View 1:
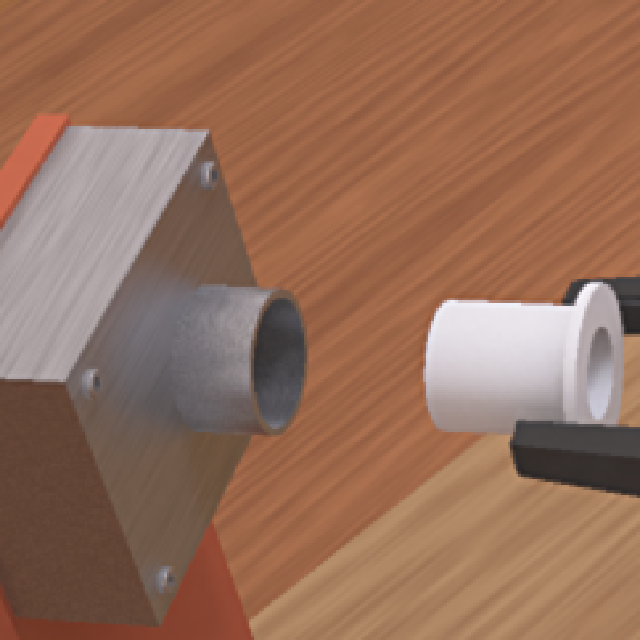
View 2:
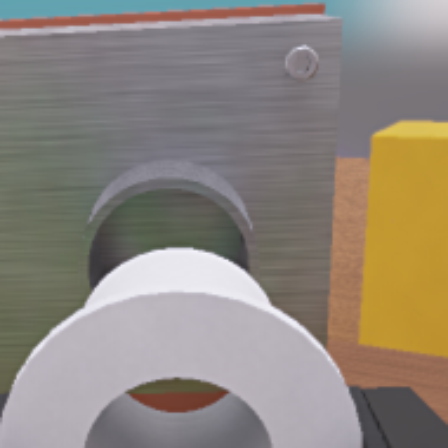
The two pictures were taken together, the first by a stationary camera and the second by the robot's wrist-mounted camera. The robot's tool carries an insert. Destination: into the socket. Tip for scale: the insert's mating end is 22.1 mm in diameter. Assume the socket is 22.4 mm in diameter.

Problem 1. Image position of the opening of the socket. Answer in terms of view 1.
(279, 362)
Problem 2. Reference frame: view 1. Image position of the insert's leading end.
(447, 365)
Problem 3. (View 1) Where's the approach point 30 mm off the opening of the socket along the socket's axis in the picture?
(447, 370)
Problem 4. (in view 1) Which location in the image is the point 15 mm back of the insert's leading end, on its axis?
(532, 369)
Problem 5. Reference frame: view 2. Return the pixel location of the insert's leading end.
(177, 347)
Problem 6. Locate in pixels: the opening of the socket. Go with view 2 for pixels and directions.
(168, 269)
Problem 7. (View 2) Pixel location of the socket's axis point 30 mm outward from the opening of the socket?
(166, 347)
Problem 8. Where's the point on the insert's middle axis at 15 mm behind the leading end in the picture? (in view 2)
(177, 405)
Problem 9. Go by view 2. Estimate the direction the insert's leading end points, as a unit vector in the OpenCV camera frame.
[0.06, -0.41, 0.91]
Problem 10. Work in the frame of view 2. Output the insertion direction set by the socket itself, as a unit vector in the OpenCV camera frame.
[0.06, -0.41, 0.91]
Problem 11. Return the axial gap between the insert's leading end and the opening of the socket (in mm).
29.5
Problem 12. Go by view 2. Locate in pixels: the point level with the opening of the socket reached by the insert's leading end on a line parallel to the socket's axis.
(176, 270)
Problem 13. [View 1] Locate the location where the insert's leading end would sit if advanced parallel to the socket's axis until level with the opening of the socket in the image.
(282, 358)
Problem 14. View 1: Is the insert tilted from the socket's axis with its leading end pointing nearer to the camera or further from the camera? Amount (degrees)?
0 degrees
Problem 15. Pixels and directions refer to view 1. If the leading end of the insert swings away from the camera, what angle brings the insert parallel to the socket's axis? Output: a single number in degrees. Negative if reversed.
0
